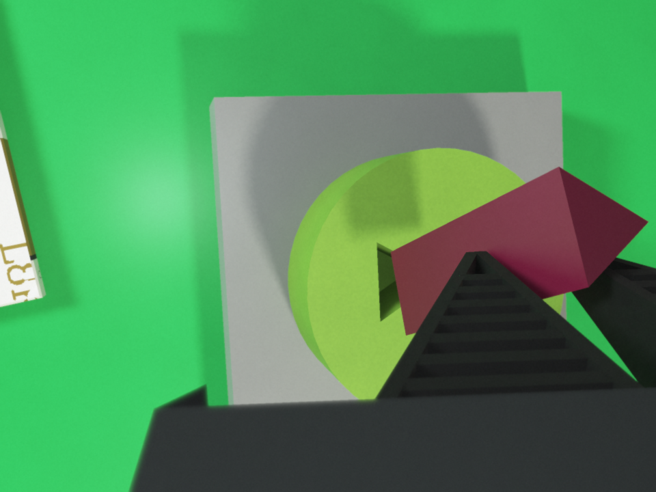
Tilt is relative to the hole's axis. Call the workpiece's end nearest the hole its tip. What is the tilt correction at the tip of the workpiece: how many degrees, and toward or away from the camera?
4° away from the camera
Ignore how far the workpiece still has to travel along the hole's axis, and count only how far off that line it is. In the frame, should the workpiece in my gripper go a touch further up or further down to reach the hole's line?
up
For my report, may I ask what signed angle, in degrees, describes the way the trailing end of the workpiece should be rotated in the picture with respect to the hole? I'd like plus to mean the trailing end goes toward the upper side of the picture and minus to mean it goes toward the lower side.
-21°
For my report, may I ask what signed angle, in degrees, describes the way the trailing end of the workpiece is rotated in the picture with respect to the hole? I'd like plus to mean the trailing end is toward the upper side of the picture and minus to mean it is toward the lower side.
+21°
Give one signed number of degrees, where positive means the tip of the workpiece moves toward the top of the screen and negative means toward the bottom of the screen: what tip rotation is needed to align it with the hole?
21
